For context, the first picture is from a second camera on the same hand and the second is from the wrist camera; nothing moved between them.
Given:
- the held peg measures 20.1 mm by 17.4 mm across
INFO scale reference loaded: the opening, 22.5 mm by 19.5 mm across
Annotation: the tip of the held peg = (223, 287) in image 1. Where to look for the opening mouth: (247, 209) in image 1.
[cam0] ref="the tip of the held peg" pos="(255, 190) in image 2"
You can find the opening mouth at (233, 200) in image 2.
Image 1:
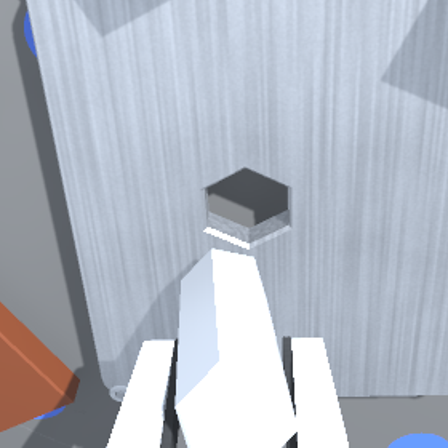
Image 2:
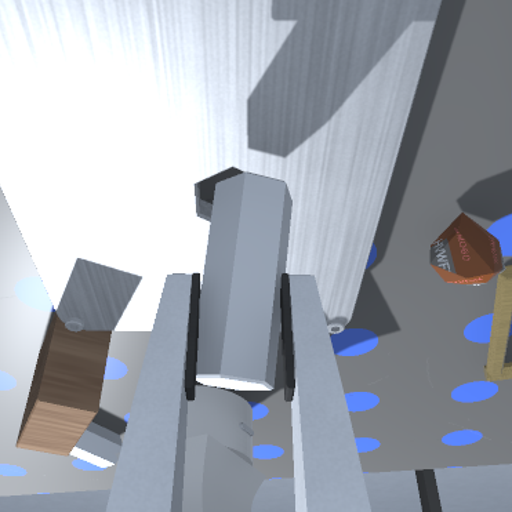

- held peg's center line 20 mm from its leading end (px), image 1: (228, 330)
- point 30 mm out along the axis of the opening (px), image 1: (244, 309)
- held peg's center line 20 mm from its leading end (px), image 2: (246, 266)
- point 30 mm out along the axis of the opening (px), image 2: (231, 284)
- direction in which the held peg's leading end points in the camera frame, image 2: [0.12, -0.96, 0.25]
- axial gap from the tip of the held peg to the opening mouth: 1.08 cm
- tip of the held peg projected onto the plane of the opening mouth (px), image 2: (254, 161)
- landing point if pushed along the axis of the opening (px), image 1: (225, 254)
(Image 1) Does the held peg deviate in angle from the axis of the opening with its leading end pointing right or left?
left
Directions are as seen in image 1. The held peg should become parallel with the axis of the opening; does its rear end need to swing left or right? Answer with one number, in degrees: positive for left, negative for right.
+5
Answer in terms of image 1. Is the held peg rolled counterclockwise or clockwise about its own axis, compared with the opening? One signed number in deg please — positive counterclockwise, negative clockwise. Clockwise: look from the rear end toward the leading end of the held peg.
+13
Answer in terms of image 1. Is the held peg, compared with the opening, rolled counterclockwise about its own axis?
yes
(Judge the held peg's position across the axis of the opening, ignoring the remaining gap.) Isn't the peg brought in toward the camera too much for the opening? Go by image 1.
No
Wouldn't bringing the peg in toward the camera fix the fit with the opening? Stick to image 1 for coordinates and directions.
Yes
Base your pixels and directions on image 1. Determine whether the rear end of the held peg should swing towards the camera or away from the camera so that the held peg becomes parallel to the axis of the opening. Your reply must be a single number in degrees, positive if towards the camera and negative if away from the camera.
-21
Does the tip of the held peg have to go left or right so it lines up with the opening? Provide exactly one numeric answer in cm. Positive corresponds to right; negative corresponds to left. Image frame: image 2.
-0.58
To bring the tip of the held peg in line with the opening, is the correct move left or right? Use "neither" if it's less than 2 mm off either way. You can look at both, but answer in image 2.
left
